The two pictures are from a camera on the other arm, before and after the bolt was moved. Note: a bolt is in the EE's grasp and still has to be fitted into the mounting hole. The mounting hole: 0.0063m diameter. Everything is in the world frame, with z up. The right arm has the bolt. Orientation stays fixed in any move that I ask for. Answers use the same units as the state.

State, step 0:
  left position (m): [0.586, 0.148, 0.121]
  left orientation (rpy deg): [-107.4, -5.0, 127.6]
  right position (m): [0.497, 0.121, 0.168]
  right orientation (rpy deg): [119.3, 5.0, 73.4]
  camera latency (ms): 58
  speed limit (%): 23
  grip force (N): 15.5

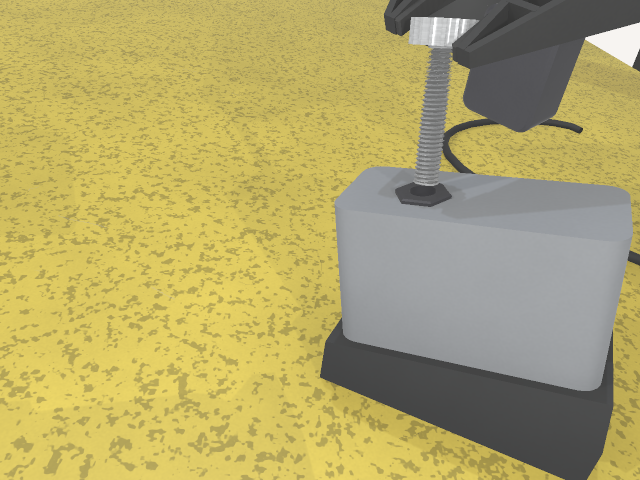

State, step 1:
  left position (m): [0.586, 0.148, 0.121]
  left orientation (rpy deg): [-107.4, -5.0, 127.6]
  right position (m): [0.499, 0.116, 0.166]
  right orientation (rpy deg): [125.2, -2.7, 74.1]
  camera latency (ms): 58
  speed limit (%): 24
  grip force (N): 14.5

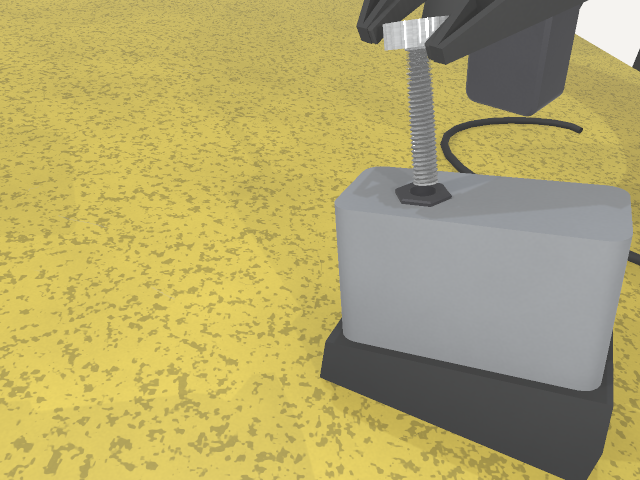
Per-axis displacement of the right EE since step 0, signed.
[0.002, -0.005, -0.002]
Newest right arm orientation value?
[125.2, -2.7, 74.1]
